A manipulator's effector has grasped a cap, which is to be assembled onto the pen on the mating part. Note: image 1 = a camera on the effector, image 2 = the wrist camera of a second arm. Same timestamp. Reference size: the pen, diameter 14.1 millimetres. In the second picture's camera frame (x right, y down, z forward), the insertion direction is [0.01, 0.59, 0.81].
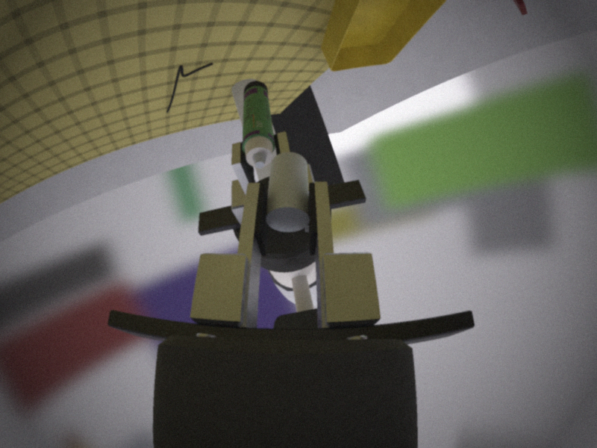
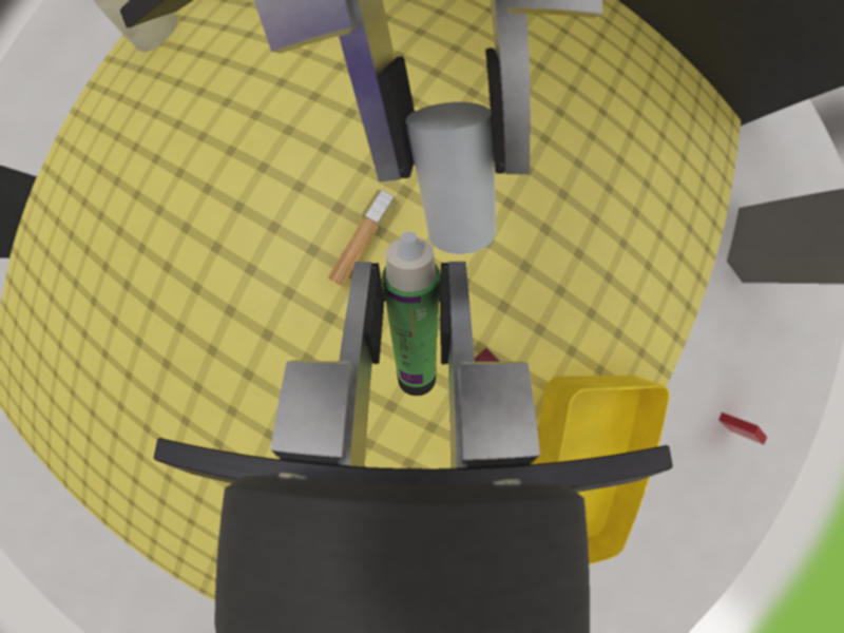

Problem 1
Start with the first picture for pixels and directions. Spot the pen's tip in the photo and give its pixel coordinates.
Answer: (259, 165)
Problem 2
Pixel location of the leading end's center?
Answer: (289, 165)
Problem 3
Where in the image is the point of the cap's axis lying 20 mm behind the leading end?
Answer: (288, 199)
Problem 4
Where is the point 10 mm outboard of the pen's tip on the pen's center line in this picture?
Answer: (261, 180)
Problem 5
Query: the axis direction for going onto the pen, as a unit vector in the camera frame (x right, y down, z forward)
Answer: [-0.15, -0.82, 0.54]
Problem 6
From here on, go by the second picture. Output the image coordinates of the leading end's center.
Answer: (462, 232)
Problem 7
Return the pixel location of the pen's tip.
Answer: (408, 237)
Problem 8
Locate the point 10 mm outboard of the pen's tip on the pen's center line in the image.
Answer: (407, 205)
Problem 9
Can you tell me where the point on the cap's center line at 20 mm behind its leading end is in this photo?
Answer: (454, 160)
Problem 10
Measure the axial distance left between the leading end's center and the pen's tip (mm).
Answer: 2.9
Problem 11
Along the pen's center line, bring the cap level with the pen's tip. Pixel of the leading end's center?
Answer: (461, 241)
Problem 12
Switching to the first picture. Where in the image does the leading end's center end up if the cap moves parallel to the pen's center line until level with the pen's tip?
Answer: (288, 161)
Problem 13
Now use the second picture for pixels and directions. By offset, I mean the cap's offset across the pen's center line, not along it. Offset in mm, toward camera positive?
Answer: 1.1 mm
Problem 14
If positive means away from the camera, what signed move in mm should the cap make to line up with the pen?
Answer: +1.1 mm
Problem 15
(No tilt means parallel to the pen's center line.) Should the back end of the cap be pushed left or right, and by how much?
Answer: Right, 8°
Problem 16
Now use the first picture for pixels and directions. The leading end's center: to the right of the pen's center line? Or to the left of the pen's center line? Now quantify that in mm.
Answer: 13.4 mm right
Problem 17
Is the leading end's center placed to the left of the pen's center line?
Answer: No
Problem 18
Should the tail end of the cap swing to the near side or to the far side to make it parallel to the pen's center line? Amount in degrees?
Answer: 0°
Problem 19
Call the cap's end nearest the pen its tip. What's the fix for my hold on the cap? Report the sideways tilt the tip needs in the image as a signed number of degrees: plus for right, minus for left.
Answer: -8°
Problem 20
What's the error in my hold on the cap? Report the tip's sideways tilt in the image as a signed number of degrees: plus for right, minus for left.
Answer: 8°
